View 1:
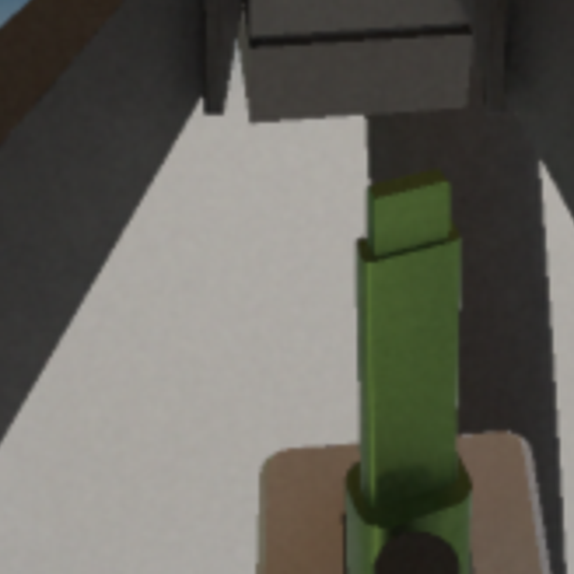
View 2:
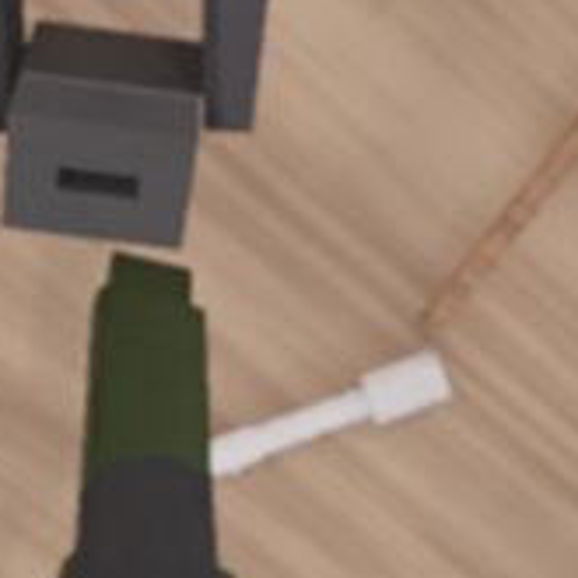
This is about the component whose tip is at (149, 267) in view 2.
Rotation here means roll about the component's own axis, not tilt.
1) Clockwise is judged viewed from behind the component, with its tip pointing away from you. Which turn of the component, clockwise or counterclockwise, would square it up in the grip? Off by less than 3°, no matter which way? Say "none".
counterclockwise
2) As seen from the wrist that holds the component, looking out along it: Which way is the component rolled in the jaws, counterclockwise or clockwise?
clockwise
